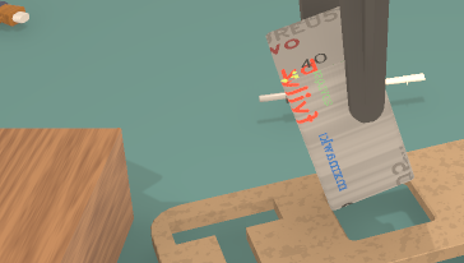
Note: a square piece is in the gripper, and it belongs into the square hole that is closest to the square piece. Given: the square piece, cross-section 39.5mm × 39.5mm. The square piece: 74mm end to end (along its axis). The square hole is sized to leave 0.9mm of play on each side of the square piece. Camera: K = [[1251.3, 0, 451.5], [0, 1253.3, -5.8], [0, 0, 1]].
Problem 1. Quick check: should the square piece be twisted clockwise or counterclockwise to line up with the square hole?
counterclockwise

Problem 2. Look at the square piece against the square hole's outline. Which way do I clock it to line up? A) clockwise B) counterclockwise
B

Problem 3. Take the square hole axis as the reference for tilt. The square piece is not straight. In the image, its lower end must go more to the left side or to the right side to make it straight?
left

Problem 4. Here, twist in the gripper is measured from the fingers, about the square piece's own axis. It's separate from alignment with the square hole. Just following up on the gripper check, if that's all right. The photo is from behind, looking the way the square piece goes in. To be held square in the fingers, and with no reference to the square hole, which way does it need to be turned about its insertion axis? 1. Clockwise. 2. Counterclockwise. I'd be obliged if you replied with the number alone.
2

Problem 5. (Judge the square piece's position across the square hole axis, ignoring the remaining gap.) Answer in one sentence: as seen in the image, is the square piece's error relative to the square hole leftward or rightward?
Its error is leftward.

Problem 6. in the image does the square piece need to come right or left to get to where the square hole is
right

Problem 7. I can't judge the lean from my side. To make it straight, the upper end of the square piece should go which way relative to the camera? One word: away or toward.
away
